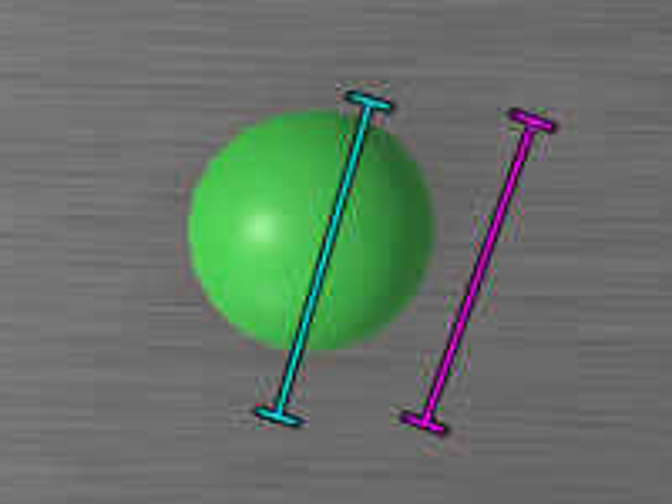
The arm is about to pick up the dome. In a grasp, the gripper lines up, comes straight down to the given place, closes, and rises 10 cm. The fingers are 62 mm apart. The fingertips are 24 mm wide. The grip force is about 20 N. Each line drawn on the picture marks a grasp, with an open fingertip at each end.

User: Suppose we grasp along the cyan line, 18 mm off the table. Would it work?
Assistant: No
